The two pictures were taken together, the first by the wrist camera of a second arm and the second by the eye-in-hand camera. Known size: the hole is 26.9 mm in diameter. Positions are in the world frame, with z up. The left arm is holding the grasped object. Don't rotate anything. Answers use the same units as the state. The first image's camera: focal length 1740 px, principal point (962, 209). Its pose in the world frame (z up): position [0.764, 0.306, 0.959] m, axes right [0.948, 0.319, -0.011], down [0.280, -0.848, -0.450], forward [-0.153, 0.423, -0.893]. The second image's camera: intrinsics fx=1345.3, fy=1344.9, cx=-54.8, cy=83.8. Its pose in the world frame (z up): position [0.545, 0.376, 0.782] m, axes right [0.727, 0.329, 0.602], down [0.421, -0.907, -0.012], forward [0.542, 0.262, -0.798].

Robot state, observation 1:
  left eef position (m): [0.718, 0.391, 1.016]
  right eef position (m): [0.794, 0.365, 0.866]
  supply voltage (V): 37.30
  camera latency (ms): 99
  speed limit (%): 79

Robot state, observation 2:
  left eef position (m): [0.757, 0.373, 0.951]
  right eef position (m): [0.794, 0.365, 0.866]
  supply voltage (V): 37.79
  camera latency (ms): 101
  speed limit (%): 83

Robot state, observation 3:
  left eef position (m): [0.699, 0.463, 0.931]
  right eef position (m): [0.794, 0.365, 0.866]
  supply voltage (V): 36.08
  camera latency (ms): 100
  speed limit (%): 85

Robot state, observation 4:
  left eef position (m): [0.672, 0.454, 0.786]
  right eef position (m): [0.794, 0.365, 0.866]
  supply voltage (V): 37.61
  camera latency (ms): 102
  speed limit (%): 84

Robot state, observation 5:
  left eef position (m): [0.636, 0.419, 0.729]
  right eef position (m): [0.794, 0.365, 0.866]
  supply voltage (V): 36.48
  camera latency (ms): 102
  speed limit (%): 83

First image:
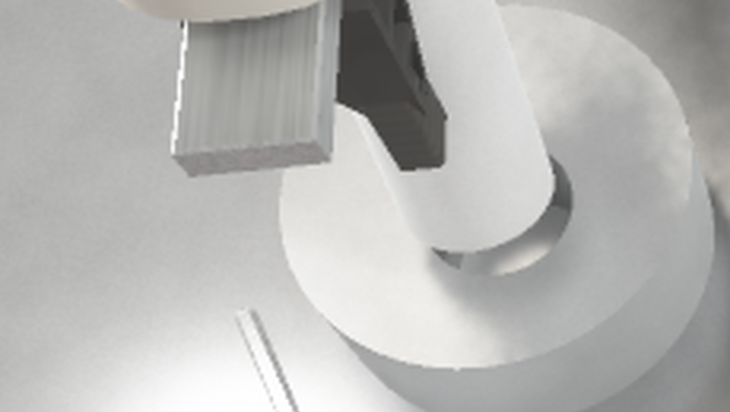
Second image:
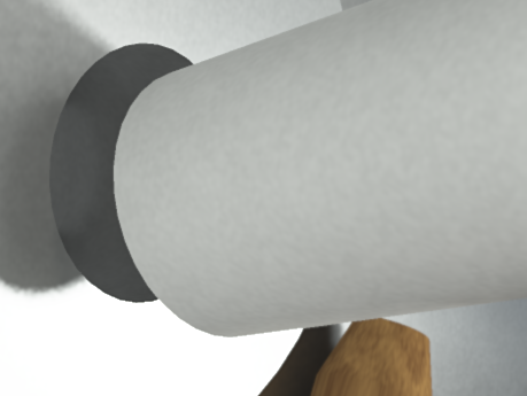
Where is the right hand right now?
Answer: [0.794, 0.365, 0.866]
